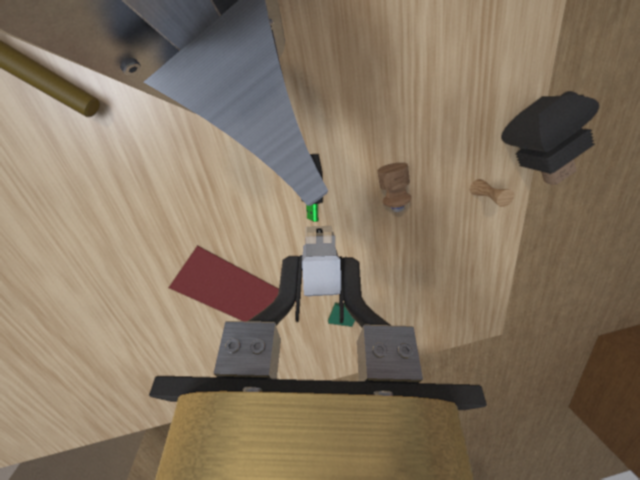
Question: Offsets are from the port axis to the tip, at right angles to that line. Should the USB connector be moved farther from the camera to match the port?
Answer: Yes
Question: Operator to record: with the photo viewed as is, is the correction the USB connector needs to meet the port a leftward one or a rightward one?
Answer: Rightward
